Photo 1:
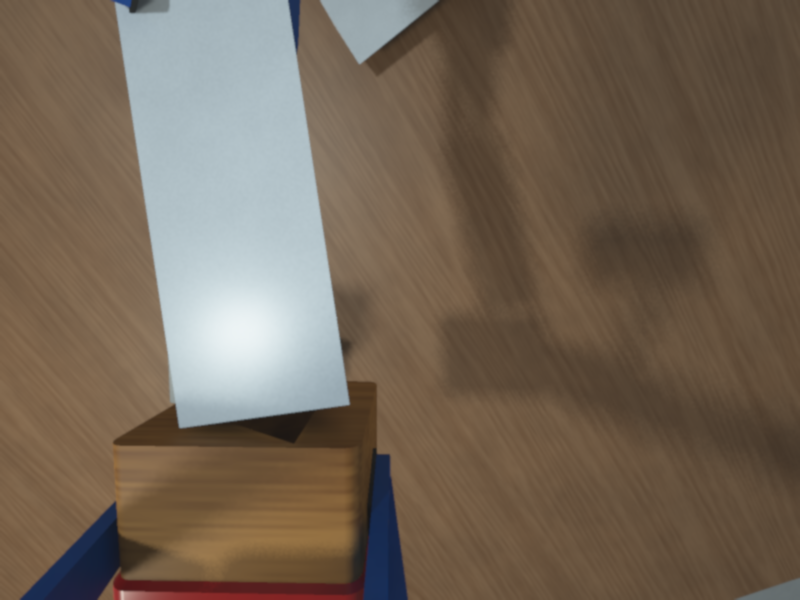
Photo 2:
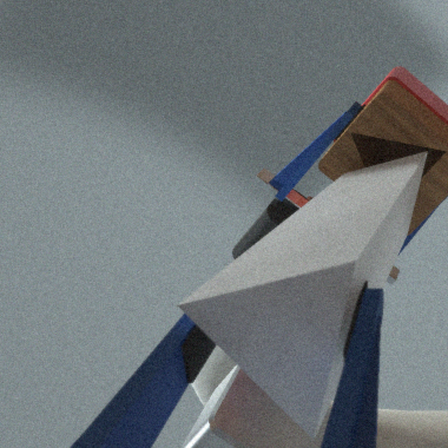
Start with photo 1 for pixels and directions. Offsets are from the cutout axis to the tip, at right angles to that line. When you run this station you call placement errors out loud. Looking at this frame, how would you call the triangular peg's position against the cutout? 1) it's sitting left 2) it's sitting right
2
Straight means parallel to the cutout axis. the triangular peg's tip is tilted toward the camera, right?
yes
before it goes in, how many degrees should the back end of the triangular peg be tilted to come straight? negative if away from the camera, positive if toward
+7°
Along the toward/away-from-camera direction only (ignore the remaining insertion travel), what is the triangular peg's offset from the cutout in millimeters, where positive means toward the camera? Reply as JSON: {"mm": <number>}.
{"mm": 7.5}
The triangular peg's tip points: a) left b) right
b
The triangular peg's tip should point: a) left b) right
a
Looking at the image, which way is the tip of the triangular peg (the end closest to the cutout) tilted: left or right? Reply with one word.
right
